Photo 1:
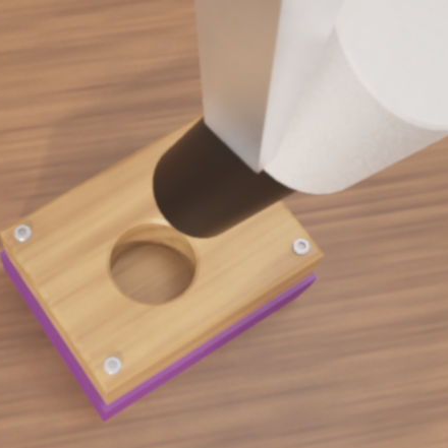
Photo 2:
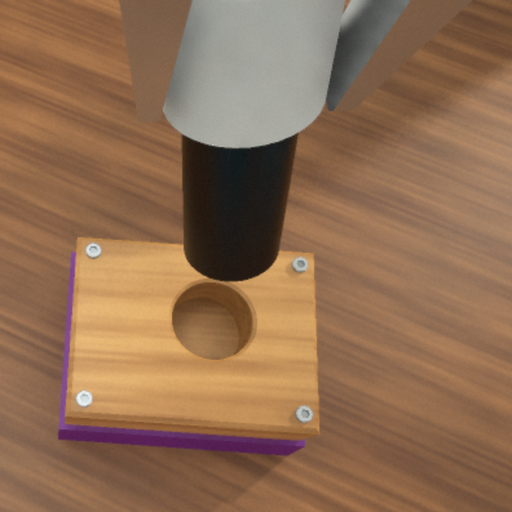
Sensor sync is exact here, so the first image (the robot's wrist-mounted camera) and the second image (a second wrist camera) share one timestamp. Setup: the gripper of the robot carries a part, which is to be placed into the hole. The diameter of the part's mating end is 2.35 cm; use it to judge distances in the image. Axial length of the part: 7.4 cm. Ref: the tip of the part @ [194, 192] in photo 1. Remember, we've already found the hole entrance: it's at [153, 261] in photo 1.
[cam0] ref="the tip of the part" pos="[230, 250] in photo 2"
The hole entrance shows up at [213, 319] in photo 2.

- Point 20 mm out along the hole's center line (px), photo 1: [157, 231]
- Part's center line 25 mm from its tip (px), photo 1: [248, 153]
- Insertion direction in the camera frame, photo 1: [-0.01, 0.26, 0.97]
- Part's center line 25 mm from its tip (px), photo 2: [235, 176]
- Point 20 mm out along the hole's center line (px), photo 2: [229, 298]
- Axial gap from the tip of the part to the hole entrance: 42.6 mm
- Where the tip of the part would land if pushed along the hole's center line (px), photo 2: [195, 304]
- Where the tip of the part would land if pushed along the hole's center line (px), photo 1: [177, 263]
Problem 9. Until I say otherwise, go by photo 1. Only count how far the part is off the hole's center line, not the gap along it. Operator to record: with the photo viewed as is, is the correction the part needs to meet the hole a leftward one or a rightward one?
Leftward
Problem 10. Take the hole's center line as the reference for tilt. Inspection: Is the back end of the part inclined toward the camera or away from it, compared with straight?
The back end is inclined 5° toward the camera.
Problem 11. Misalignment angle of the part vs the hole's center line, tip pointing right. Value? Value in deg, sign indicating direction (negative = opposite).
-21
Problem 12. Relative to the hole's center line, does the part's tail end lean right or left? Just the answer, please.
Right
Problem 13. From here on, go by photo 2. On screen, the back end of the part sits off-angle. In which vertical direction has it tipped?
Up
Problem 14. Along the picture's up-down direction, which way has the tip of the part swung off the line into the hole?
Downward
